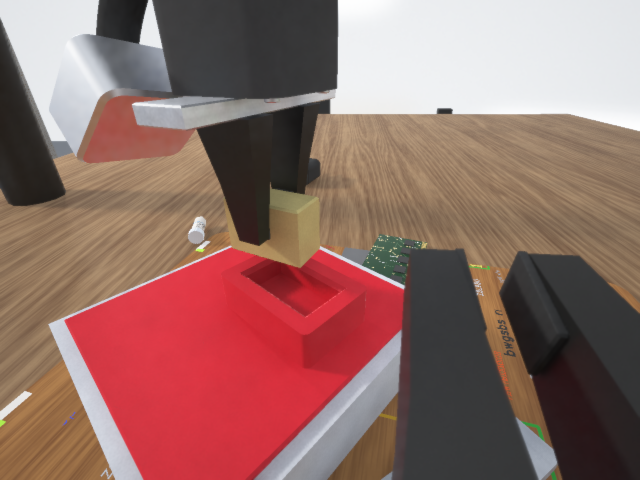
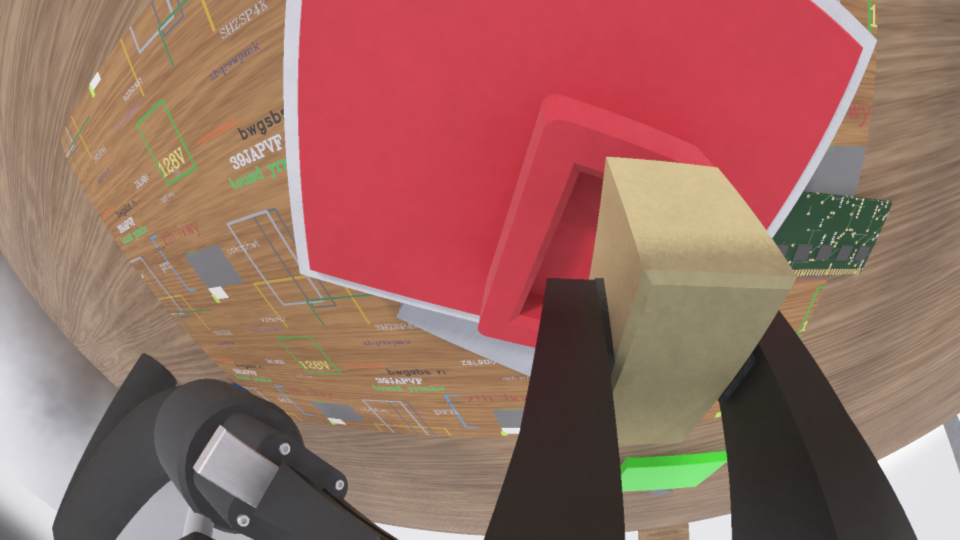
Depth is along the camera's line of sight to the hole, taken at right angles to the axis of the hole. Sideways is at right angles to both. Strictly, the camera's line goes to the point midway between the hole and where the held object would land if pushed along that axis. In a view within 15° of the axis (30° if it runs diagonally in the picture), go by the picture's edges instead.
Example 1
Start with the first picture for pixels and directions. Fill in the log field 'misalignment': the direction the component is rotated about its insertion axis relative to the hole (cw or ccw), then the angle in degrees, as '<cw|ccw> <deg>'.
ccw 16
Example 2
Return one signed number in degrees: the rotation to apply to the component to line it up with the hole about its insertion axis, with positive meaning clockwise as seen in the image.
16
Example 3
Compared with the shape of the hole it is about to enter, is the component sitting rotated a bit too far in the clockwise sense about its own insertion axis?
No
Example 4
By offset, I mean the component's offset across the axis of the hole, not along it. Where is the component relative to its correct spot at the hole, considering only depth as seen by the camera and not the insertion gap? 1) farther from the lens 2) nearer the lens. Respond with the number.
1
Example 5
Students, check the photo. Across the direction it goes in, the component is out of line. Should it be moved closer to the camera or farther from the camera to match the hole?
Closer
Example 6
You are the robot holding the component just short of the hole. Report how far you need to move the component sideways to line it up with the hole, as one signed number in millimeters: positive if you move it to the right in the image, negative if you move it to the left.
+6 mm
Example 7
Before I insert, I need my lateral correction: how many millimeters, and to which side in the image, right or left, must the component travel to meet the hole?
6 mm, right
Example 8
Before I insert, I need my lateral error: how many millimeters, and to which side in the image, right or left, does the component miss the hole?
6 mm, left
